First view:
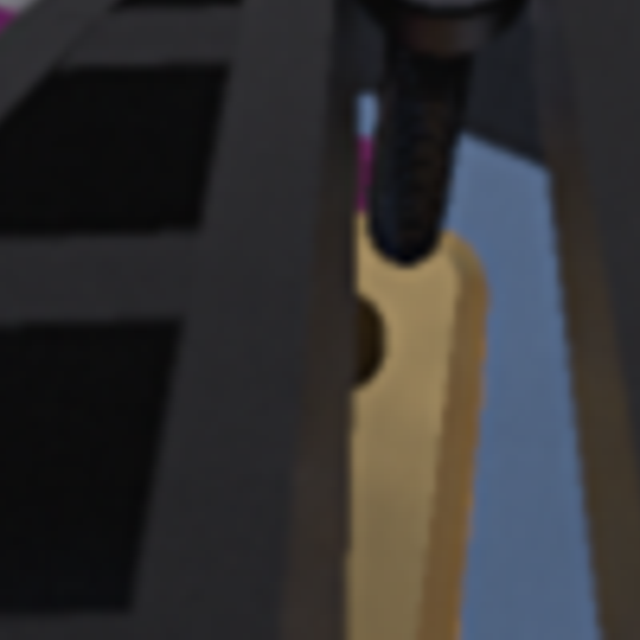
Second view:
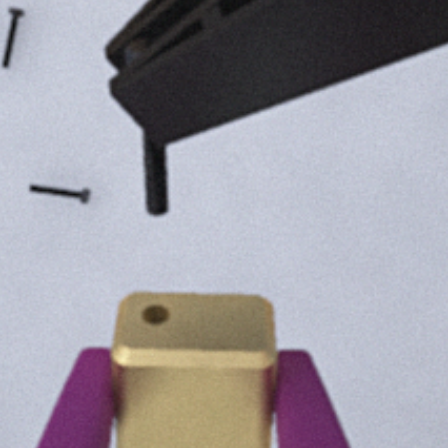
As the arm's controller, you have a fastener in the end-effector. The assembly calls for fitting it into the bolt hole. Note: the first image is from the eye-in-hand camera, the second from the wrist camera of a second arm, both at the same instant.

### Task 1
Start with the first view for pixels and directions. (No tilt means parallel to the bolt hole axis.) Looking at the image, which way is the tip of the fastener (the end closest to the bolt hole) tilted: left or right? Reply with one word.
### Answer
left
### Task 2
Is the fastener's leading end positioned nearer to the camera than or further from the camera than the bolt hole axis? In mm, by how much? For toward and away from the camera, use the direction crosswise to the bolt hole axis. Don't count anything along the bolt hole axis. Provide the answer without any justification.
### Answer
1.1 mm nearer
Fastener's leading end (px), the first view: (404,225)
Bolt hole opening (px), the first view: (343,340)
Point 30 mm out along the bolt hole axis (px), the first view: (325,110)
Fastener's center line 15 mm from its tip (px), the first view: (423,84)
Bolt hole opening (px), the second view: (155,314)
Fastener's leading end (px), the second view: (157,210)
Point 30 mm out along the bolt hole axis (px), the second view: (152,166)
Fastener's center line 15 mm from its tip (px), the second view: (153,129)
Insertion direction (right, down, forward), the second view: [-0.01, 0.90, 0.44]
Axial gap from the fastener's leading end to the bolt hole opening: 19.1 mm
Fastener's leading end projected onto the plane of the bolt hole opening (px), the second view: (159,300)
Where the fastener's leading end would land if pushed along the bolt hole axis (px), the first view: (406,358)
